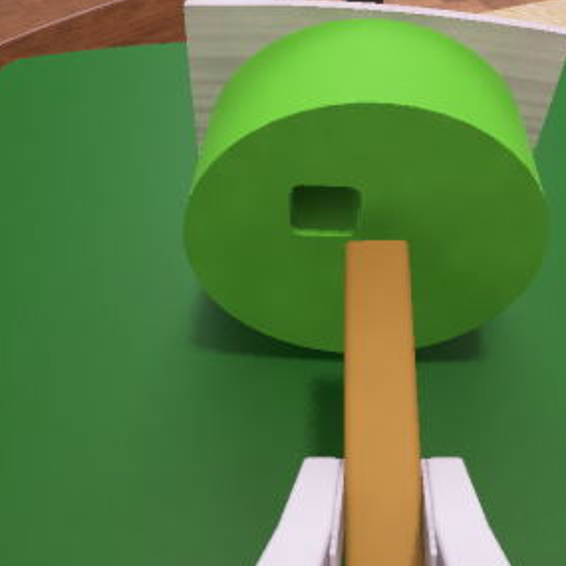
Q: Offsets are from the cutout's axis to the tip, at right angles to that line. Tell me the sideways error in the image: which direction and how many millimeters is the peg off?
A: Right, 13.6 mm
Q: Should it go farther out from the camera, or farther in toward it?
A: Farther in toward the camera, 5.8 mm.
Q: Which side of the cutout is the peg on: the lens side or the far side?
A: the far side
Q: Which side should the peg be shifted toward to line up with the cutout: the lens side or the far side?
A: the lens side
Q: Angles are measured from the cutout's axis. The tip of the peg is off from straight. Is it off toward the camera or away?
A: toward
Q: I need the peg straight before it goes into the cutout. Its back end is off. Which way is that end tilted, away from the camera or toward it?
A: Away from the camera.
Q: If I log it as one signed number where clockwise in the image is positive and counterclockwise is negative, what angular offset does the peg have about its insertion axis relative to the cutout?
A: -6°
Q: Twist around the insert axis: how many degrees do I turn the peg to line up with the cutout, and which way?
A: 6°, clockwise
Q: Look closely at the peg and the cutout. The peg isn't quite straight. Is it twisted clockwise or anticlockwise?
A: anticlockwise
